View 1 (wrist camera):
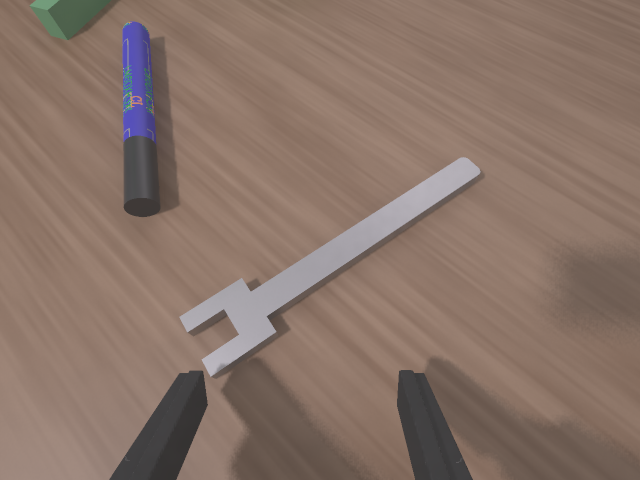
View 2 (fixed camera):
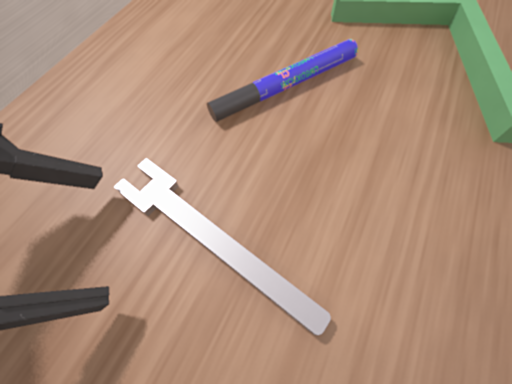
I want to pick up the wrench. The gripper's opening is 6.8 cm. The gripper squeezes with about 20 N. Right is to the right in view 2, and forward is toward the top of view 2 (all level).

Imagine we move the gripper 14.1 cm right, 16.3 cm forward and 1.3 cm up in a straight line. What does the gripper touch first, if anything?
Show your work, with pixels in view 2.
Path of the gripper's tip: (101, 232) to (318, 32)
Height above the table: 1.9 cm to 3.1 cm
Nothing is in the way.
Answer: Nothing
